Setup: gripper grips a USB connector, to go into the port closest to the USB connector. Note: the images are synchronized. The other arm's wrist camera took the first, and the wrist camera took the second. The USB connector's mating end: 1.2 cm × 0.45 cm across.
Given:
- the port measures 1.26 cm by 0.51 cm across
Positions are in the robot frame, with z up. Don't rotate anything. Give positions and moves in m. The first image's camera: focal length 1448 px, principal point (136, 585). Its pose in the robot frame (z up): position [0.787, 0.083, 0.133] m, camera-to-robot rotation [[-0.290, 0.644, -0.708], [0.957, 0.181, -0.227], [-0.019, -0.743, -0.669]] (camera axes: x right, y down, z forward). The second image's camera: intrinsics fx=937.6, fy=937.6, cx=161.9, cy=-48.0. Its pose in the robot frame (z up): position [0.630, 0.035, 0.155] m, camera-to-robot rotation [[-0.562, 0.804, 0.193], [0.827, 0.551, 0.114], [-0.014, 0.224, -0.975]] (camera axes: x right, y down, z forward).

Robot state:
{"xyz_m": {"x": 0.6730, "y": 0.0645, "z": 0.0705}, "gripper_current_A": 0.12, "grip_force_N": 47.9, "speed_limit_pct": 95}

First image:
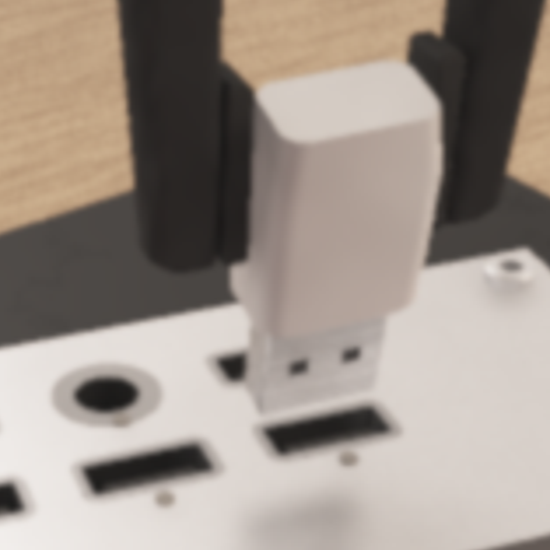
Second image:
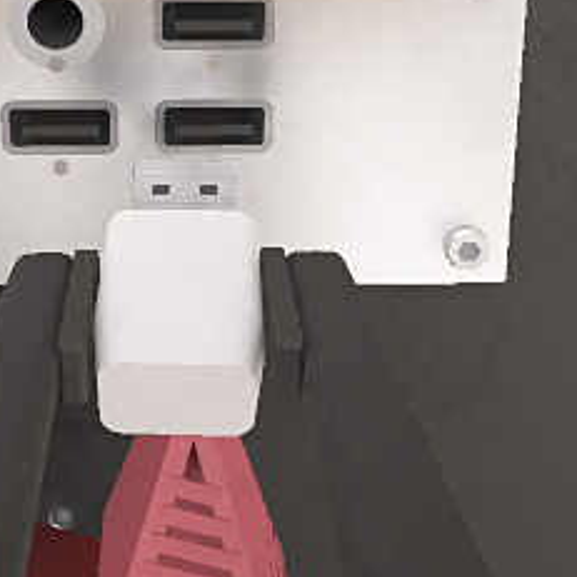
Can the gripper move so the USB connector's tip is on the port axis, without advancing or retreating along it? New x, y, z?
{"x": 0.6686, "y": 0.0659, "z": 0.0705}
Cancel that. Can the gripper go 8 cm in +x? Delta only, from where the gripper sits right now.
{"x": 0.0800, "y": 0.0000, "z": 0.0000}
